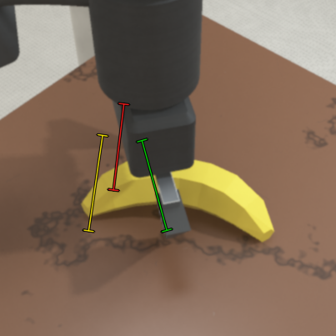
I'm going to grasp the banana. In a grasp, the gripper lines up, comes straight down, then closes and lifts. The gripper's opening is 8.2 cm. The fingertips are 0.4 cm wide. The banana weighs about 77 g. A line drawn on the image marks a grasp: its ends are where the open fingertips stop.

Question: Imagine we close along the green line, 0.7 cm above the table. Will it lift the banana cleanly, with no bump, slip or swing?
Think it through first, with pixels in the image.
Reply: Open fingertips: (142, 140) and (166, 230)
Way in: clear.
The fingers overlap it by 2.3 cm from their tips.
Width at the pads: 3.6 cm
Once gripped, the pads press on it about 15° from head-on.
Weight: about 77 g
Center of mass: (180, 189), 1.7 cm horizontally from the middle of where it's gripped
The pads can hold that.
Answer: Yes.
